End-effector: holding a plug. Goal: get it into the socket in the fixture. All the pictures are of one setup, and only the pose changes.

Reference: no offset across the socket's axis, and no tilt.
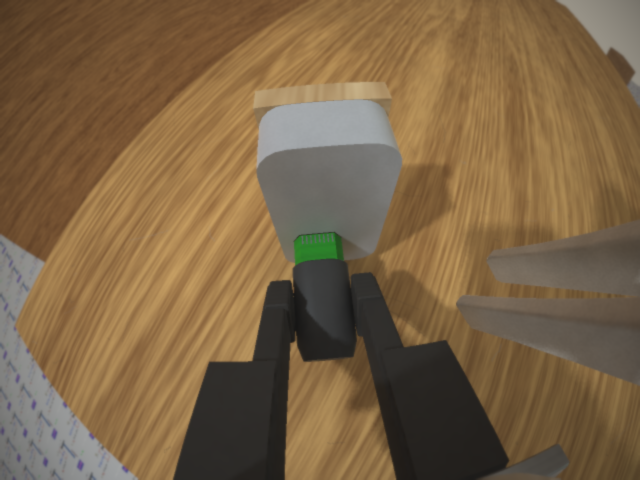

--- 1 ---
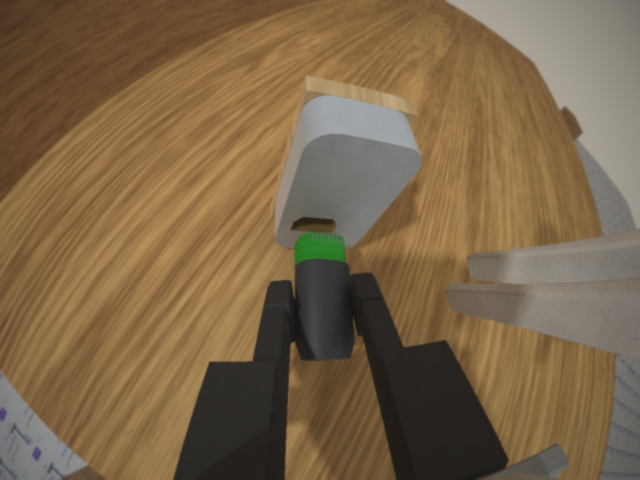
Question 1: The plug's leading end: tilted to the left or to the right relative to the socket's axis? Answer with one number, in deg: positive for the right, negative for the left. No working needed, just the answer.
+2
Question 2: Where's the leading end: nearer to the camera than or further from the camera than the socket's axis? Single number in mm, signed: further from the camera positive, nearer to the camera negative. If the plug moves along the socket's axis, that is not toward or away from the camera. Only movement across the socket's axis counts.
-4
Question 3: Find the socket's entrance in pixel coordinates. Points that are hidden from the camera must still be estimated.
(314, 225)
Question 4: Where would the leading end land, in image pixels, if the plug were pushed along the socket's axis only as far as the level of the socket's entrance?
(319, 219)
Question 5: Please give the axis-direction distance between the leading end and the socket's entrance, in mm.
10

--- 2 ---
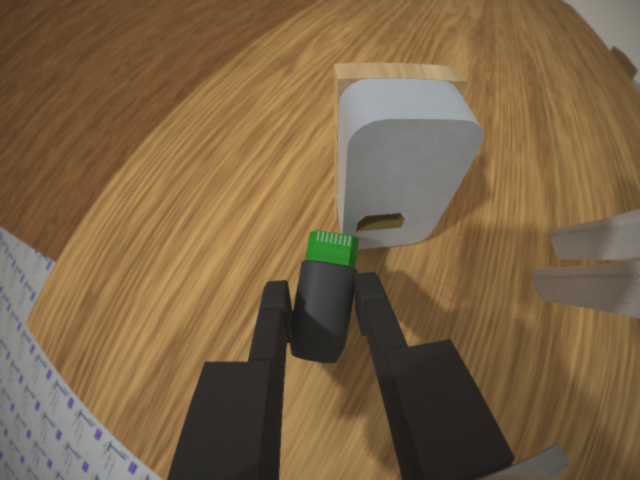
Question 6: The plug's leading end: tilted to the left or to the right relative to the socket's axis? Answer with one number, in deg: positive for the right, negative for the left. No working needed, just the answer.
+17
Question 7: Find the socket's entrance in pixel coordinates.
(381, 222)
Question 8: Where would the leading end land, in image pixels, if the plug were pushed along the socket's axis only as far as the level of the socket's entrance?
(333, 226)
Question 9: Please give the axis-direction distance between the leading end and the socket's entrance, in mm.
4

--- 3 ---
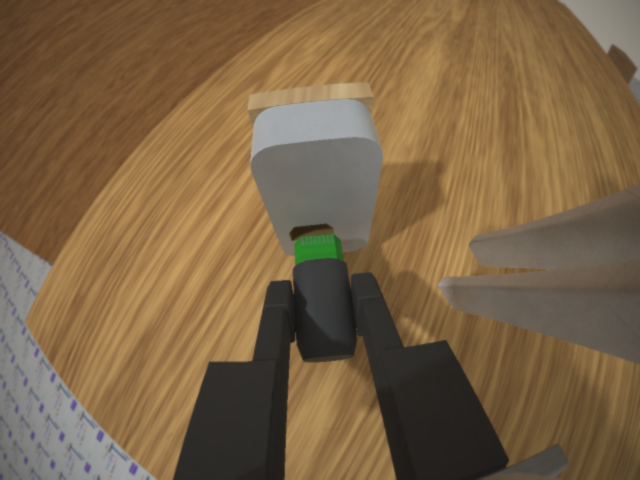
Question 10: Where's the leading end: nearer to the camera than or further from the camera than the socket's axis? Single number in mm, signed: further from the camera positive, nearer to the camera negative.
-3
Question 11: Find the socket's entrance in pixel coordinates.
(311, 232)
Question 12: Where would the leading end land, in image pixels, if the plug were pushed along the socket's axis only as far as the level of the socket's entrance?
(316, 228)
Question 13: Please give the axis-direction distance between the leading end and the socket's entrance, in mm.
7

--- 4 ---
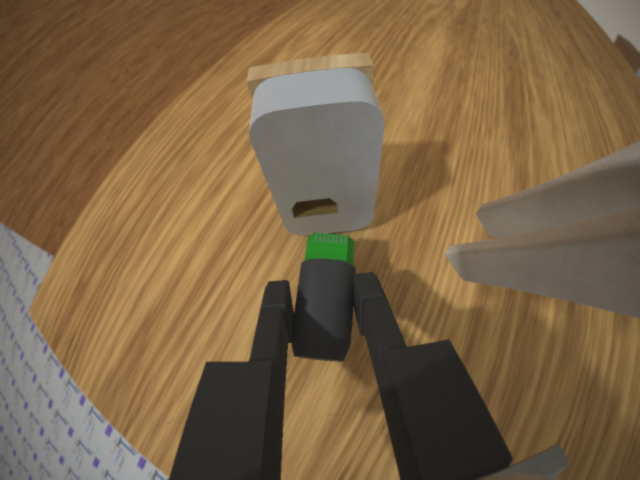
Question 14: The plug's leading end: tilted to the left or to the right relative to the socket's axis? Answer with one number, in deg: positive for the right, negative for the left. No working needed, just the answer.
+11
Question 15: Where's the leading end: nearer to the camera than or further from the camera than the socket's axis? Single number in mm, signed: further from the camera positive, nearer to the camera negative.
+3
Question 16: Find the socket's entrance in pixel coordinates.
(314, 208)
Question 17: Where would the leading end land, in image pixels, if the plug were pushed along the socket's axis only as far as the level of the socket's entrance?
(327, 209)
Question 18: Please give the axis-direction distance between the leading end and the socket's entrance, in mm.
15

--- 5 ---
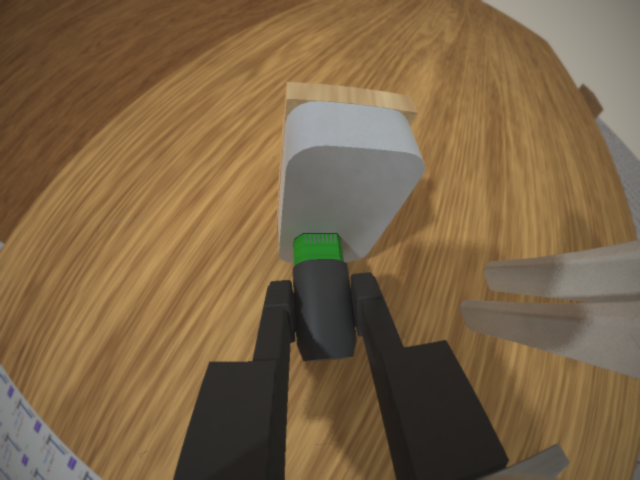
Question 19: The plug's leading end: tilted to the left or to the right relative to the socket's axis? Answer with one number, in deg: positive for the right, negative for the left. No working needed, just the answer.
0
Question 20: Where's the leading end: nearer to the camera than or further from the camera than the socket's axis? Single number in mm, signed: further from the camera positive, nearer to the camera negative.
0
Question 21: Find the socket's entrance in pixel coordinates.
(317, 240)
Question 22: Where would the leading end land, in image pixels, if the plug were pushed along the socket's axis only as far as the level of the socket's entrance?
(317, 240)
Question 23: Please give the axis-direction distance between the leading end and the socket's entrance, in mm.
0

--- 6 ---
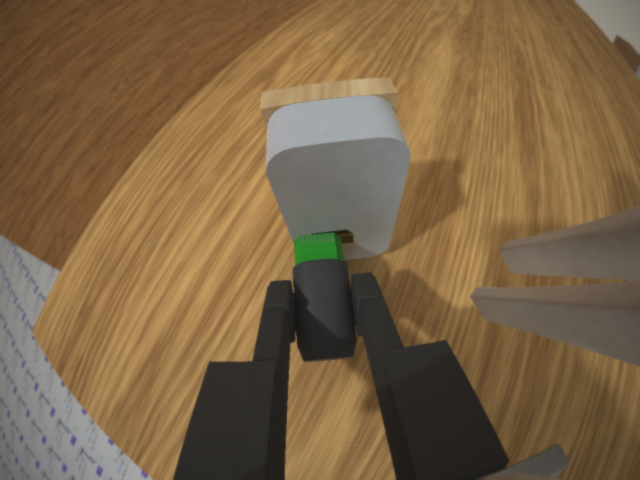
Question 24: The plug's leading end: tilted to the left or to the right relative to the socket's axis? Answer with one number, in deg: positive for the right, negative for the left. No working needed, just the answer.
0
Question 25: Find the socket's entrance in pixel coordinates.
(330, 238)
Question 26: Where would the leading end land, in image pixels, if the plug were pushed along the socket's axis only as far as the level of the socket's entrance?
(317, 239)
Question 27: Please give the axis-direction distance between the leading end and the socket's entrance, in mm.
0

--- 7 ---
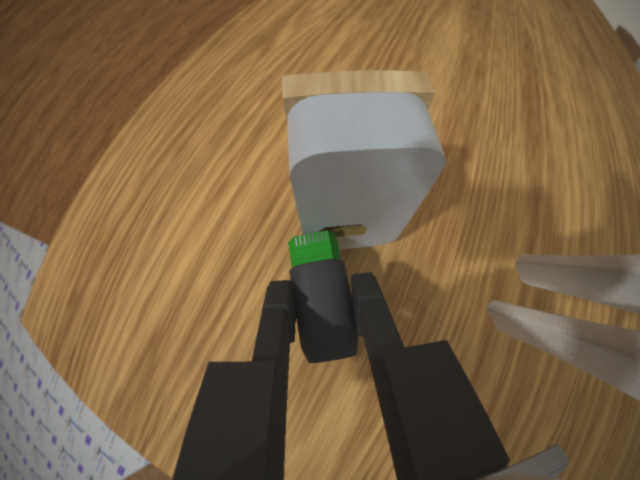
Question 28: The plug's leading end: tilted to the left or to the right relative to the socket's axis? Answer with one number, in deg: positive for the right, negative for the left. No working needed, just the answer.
-4
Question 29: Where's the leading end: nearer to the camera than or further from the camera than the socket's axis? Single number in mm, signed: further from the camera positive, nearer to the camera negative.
+2
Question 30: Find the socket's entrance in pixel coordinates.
(342, 231)
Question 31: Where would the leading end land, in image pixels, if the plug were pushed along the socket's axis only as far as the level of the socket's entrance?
(311, 236)
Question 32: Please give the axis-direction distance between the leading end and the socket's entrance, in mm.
1
